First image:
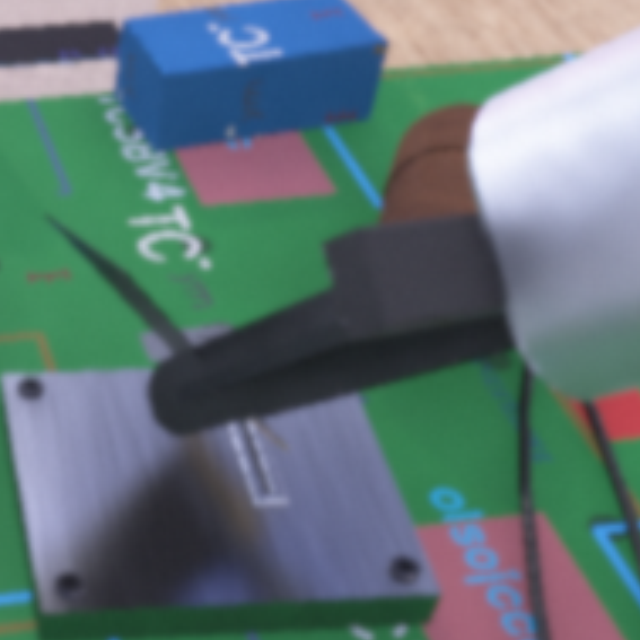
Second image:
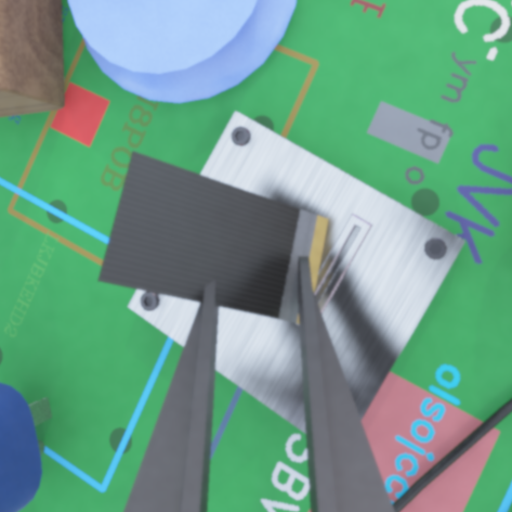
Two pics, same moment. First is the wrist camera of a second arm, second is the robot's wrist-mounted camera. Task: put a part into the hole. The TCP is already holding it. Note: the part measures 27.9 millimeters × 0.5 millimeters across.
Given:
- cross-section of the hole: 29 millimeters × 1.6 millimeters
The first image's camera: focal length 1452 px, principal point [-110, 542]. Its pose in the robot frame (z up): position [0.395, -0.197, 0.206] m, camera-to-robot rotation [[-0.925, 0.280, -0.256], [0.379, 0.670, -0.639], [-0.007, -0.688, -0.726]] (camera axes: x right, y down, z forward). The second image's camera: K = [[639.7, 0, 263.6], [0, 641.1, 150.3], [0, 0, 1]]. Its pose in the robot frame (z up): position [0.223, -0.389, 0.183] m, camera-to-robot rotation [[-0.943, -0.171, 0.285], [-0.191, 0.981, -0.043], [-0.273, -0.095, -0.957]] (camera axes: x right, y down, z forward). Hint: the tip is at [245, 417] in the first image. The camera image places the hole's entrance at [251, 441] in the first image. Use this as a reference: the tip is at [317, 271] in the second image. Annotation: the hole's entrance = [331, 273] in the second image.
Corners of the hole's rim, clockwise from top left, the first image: [231, 393], [239, 393], [273, 492], [264, 493]
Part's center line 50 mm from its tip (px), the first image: [109, 270]
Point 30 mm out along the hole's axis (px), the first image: [280, 320]
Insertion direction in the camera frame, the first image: [0.01, 0.69, 0.73]
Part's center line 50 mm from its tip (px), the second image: [151, 224]
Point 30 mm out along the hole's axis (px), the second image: [307, 285]
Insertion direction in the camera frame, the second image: [0.27, 0.09, 0.96]
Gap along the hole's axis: 7 mm
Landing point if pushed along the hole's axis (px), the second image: [322, 269]
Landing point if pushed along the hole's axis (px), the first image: [239, 442]

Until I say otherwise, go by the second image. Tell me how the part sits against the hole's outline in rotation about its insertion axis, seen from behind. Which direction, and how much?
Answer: Counterclockwise, 25 degrees

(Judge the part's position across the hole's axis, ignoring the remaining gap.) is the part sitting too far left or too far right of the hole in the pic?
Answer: too far left

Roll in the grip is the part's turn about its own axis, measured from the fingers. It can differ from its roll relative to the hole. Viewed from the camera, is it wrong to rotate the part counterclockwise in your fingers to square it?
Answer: No

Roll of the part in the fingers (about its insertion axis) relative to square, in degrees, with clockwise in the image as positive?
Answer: 19°

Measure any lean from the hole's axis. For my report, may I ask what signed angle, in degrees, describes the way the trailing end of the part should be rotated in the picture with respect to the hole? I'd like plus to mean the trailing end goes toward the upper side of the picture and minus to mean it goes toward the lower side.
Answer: -15°

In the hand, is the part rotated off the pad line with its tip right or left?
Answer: Right

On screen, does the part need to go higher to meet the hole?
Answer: No

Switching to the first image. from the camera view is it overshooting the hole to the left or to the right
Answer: to the left

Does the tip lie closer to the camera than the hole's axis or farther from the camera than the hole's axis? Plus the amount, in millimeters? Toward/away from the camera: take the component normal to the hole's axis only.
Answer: Closer, 1 mm

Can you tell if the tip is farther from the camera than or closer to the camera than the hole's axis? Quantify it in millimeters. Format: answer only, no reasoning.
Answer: Closer, 1 mm
